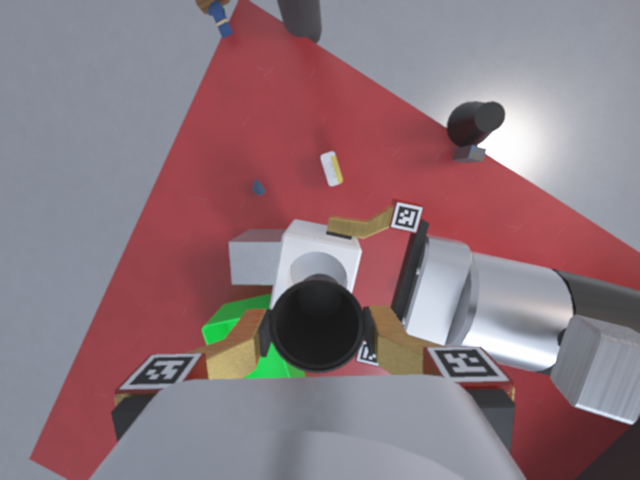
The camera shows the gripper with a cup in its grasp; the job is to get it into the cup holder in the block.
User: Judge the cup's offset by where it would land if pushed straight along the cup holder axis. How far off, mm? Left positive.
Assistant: -3 mm

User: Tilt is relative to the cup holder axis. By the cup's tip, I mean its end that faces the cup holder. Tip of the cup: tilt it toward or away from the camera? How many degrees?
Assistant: Toward, 6°
